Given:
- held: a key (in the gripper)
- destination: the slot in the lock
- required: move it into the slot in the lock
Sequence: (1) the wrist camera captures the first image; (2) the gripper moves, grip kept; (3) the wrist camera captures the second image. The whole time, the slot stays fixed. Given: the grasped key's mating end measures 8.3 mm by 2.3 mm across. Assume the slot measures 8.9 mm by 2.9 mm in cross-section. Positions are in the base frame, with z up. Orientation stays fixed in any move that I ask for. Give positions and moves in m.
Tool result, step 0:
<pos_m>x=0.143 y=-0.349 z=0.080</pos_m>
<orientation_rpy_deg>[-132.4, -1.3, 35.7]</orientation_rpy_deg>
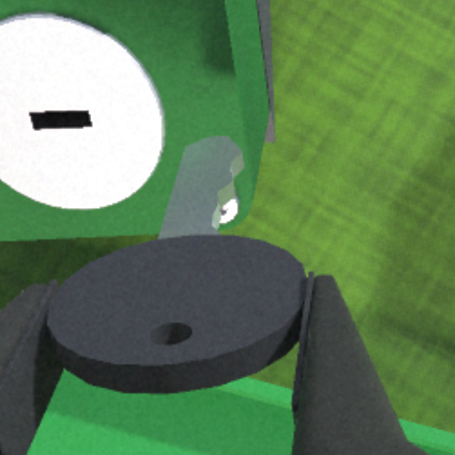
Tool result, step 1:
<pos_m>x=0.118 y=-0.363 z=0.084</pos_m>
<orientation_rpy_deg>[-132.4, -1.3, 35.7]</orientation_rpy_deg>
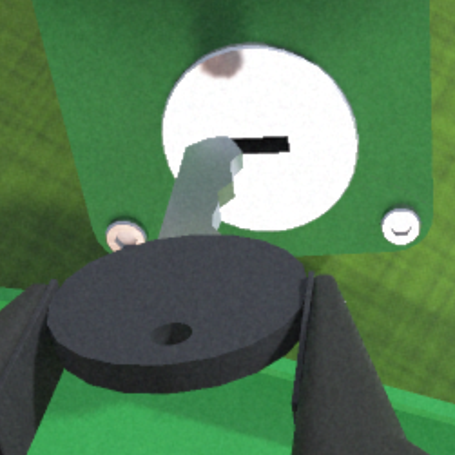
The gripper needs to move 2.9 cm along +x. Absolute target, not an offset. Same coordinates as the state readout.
x=0.147 y=-0.363 z=0.084
